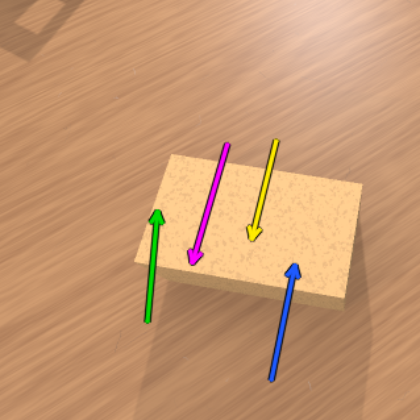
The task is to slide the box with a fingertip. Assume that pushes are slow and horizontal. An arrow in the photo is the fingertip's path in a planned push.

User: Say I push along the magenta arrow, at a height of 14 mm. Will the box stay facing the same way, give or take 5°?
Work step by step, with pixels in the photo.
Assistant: The push goes from (227, 144) to (192, 262).
In the photo, it goes mostly down.
The center of mass is at (260, 234). Projected to the push's height, it's at (263, 239).
The push's line passes left of the center of mass.
Pushing down, left of the center of mass, turns it counterclockwise.
Answer: No
